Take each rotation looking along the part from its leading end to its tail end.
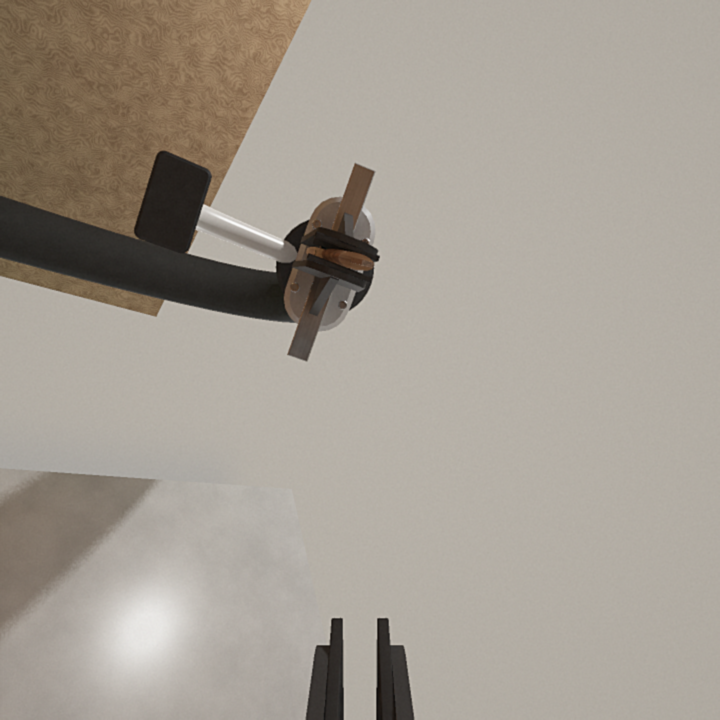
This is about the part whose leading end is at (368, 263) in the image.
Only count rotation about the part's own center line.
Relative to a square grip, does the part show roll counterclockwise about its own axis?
yes

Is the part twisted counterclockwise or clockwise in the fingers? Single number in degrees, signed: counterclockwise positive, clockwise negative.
7
